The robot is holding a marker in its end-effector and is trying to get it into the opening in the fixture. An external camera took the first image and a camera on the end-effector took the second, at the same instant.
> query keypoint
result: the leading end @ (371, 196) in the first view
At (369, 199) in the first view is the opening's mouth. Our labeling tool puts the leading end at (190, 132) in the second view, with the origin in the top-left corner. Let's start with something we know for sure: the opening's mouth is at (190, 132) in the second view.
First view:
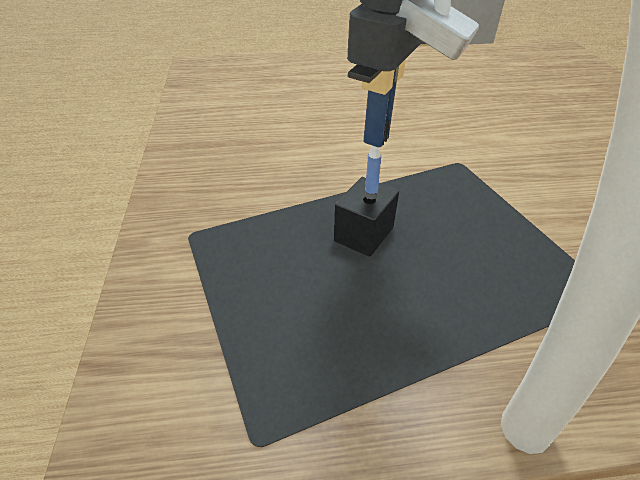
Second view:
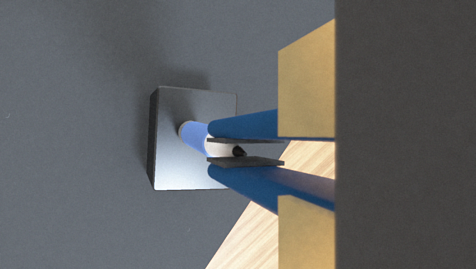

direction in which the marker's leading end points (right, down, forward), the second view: [-0.39, -0.10, 0.92]
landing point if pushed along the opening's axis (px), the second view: (188, 132)
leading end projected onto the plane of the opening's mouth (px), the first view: (370, 200)
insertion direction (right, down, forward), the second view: [-0.35, -0.04, 0.94]
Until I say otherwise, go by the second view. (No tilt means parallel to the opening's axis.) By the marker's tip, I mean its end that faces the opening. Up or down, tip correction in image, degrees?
Down 3.3°
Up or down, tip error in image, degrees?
Up 3.3°
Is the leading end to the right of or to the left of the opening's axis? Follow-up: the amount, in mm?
left, 1.6 mm
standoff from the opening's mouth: 7.4 mm
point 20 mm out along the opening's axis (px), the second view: (196, 134)
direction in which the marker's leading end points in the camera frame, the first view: [0.00, 0.77, 0.64]
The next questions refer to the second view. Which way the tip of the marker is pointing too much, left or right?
It points too much to the left.
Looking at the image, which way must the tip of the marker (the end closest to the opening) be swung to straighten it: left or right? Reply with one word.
right
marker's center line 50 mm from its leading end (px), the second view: (212, 141)
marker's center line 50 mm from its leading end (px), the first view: (374, 162)
